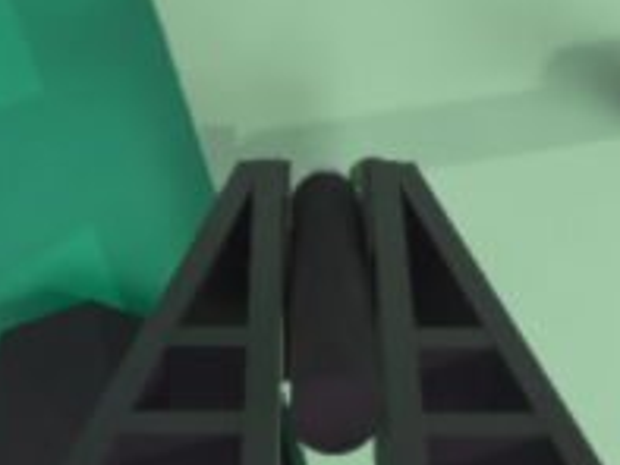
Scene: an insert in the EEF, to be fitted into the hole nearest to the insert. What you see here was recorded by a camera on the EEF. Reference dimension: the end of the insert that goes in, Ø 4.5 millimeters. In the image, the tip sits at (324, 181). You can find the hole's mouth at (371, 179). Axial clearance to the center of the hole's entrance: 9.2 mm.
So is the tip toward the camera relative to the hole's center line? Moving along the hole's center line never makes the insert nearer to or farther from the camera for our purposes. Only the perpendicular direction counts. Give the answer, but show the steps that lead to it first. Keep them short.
Tip at (324, 181), hole at (371, 179)
Gap along the axis ≈ 9.2 mm
Pushed straight in, it lands at (322, 151)
Its miss has a component of 31.7 px toward the camera
Scale that way ≈ 9.04 px/mm
Offset = 31.7 / 9.04 = 3.5 mm
Answer: yes

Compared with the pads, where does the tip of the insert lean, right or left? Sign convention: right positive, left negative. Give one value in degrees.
0
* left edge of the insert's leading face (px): (307, 182)
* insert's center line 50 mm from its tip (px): (334, 410)
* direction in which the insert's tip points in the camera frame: [-0.01, -0.39, 0.92]
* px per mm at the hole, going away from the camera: 9.0
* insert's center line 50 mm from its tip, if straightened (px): (334, 410)
